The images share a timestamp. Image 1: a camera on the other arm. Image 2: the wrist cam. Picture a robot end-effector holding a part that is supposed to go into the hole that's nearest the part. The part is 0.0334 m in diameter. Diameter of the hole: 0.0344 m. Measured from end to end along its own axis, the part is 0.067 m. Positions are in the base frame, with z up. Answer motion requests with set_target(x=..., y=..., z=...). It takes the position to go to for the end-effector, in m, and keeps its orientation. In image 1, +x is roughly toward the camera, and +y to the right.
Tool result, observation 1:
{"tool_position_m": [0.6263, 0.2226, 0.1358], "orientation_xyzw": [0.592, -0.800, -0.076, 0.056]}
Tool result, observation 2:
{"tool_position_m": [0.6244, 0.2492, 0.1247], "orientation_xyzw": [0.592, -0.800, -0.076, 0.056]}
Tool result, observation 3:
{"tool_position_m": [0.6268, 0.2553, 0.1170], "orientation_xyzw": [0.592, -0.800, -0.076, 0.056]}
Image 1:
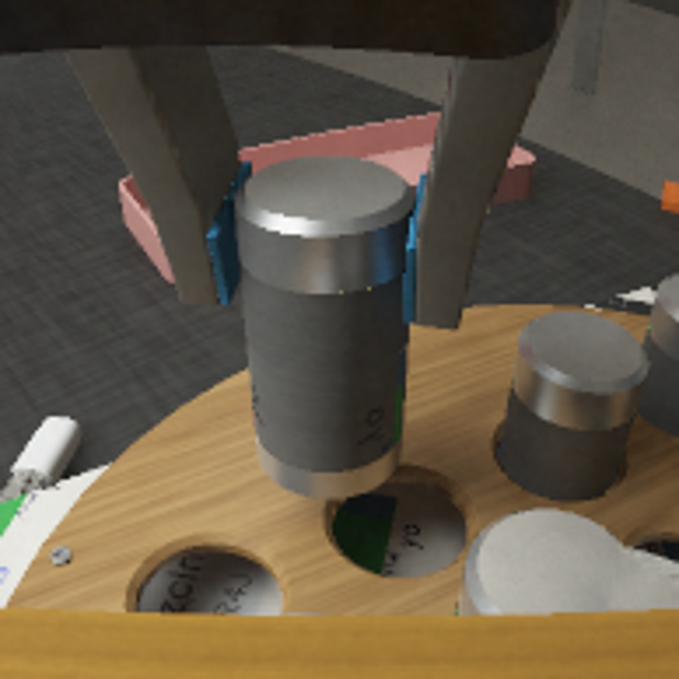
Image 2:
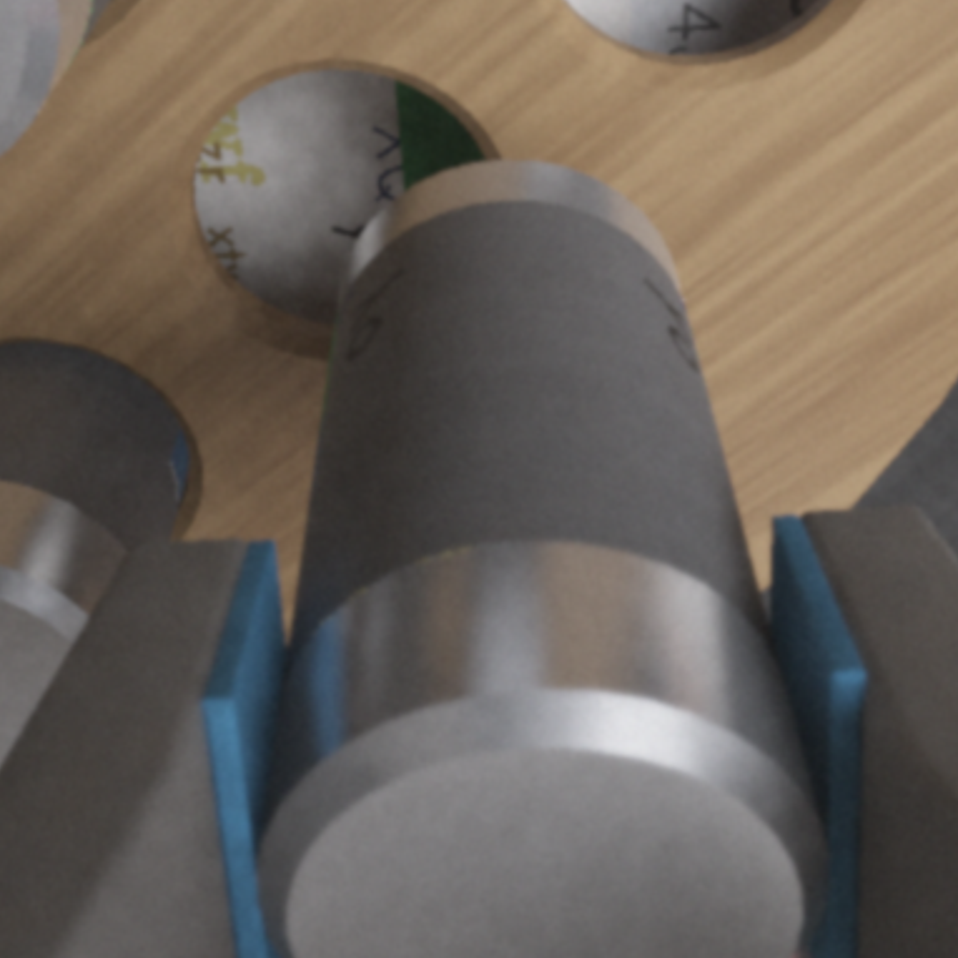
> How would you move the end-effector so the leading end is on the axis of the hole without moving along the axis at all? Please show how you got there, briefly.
Now at [0.6268, 0.2553, 0.1170]
Move by [0.0056, 0.0169, 0.0000]
x: 0.6268 + 0.0056 = 0.6324
y: 0.2553 + 0.0169 = 0.2722
z: 0.1170 + 0.0000 = 0.1170
Final answer: set_target(x=0.6324, y=0.2722, z=0.1170)
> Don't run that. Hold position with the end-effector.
set_target(x=0.6268, y=0.2553, z=0.1170)
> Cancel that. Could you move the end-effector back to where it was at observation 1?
set_target(x=0.6263, y=0.2226, z=0.1358)
